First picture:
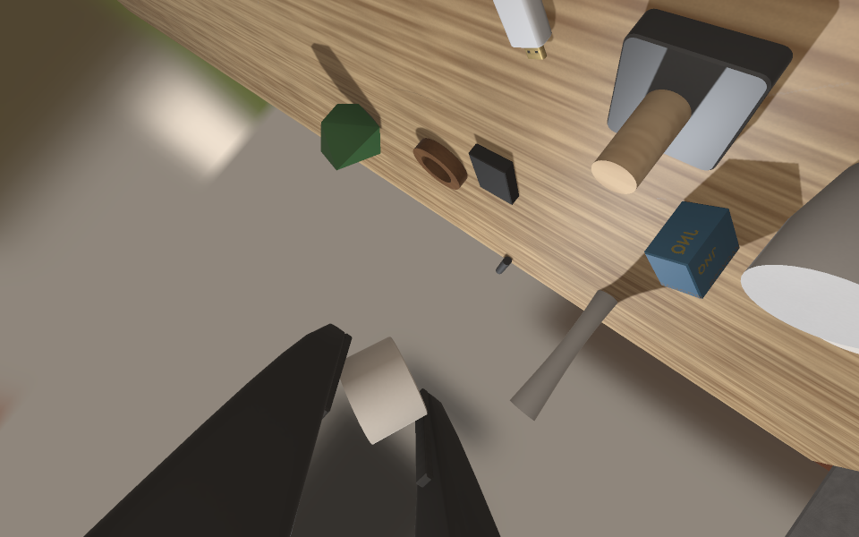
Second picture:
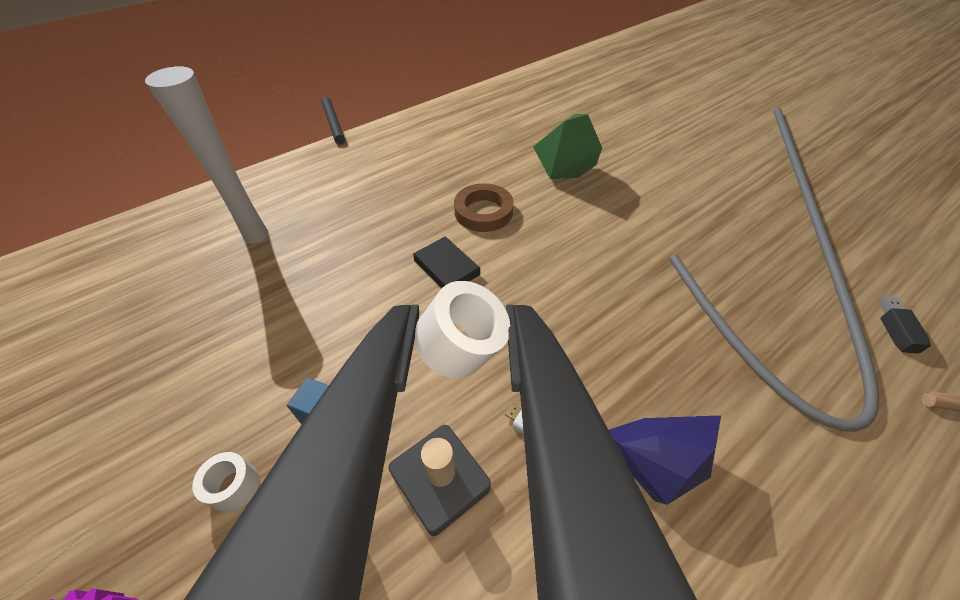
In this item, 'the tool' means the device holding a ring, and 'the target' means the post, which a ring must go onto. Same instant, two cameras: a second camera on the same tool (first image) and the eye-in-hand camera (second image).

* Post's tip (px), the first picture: (613, 177)
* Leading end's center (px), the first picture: (408, 374)
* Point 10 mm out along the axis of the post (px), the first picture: (593, 203)
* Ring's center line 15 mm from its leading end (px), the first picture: (360, 399)
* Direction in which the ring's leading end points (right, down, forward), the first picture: [0.88, -0.42, 0.22]
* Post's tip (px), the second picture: (436, 453)
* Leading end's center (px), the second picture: (450, 342)
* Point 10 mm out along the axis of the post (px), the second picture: (434, 445)
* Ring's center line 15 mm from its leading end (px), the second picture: (471, 319)
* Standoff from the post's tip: 82.5 mm
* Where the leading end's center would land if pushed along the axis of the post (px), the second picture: (460, 440)
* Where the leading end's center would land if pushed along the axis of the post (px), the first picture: (578, 157)
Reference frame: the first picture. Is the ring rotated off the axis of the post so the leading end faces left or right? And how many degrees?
Right, 24°
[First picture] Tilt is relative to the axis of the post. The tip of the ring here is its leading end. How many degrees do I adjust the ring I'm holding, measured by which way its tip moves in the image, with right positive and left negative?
-24°
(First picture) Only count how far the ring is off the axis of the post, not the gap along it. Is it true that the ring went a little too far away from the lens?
Yes
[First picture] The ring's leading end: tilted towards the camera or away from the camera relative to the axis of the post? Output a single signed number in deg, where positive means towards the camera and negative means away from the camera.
-14
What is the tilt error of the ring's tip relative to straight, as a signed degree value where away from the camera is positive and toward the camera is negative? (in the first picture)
+14°
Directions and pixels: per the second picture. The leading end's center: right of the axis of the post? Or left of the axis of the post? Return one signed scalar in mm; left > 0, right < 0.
-11.4
